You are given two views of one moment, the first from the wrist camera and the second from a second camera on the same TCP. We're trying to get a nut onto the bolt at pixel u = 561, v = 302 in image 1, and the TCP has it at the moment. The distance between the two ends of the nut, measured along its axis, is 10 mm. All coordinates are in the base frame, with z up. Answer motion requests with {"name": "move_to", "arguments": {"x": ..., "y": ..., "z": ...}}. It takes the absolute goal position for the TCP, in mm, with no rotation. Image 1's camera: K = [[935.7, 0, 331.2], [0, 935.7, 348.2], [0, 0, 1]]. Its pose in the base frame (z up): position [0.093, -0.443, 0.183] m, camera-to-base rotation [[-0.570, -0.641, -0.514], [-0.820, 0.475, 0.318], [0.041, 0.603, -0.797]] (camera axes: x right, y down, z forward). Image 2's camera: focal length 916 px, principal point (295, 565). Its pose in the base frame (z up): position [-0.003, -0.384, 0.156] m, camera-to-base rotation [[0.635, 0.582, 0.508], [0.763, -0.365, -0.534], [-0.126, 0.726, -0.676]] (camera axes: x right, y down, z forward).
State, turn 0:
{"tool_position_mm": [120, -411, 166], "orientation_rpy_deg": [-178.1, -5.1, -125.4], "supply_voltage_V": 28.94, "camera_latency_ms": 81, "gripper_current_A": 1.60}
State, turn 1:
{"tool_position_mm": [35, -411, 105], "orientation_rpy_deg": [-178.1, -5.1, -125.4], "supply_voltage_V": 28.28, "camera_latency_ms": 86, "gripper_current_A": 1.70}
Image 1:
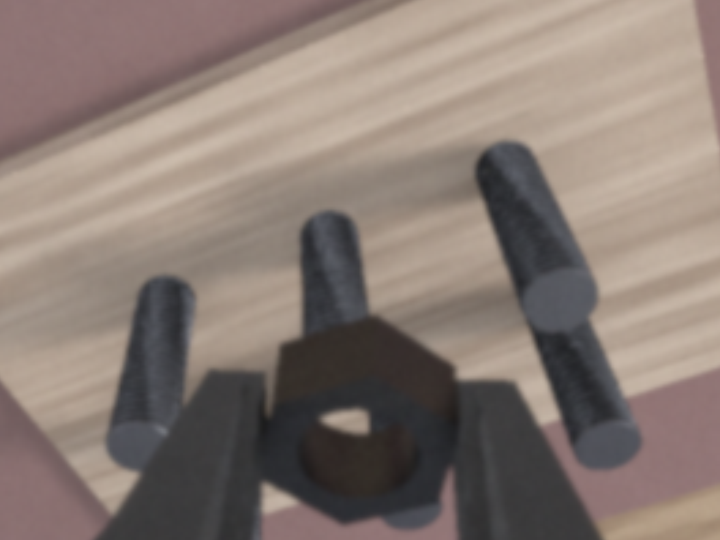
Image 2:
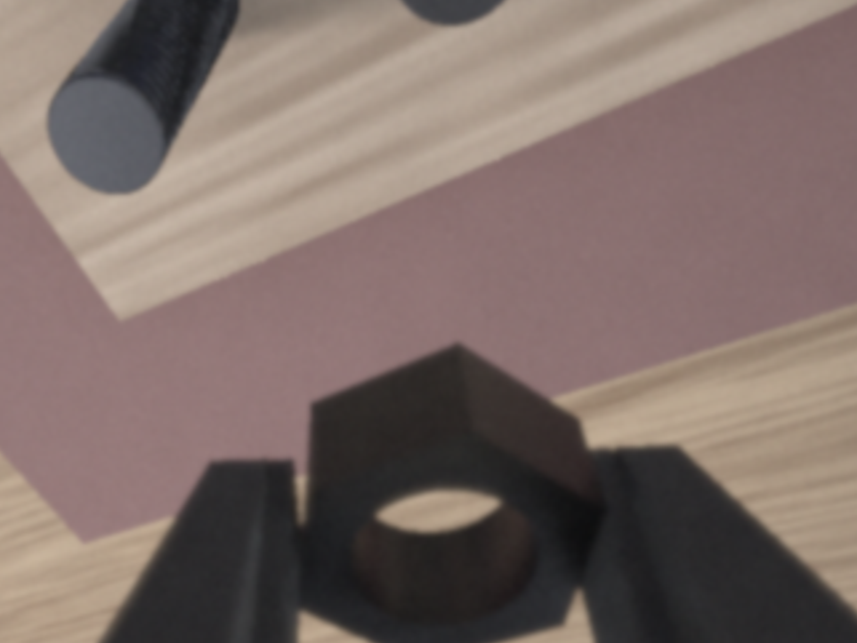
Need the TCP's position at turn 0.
[120, -411, 166]
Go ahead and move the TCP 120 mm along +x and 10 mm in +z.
{"name": "move_to", "arguments": {"x": 155, "y": -411, "z": 115}}
